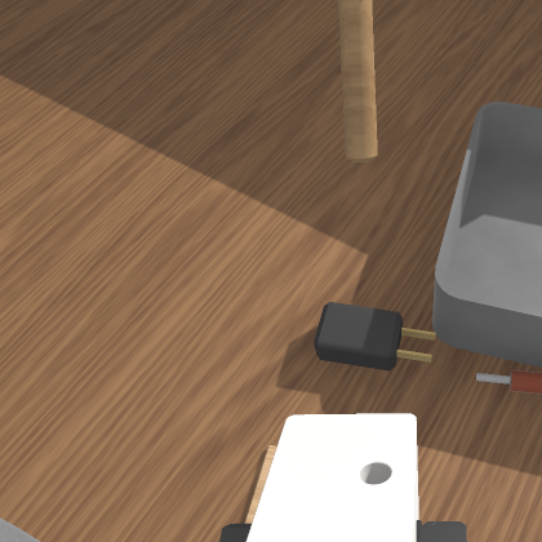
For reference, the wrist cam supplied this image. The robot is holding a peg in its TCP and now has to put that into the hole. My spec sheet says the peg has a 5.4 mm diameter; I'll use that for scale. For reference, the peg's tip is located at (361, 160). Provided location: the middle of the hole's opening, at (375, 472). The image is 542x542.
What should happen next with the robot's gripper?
It's lined up and straight, so guide it straight in.
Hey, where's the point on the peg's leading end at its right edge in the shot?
(372, 159)
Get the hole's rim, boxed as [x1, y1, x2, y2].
[359, 462, 391, 483]
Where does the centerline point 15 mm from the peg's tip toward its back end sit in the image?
(358, 72)
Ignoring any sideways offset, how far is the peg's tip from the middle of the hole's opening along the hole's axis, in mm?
62.1 mm
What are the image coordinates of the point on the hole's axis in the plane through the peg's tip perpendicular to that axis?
(361, 160)
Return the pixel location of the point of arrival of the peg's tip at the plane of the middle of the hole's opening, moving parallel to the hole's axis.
(375, 471)
